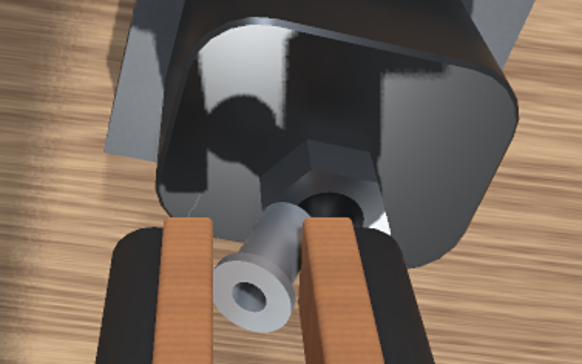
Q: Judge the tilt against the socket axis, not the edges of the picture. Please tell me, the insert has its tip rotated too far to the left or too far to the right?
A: Too far to the right.
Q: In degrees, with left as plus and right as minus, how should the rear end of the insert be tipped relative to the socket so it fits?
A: -23°
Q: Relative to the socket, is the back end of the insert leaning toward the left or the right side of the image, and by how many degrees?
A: Toward the left side, 23 degrees
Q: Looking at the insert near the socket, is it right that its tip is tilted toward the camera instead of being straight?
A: No
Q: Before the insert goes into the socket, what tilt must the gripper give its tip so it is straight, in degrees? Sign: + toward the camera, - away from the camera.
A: +6°
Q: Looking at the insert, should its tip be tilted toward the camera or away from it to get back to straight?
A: toward
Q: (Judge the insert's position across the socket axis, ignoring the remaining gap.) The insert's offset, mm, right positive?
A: -6.5 mm
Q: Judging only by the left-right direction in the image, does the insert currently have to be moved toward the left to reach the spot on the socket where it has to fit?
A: No
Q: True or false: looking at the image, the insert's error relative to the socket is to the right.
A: False
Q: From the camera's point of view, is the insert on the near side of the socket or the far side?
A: The near side.
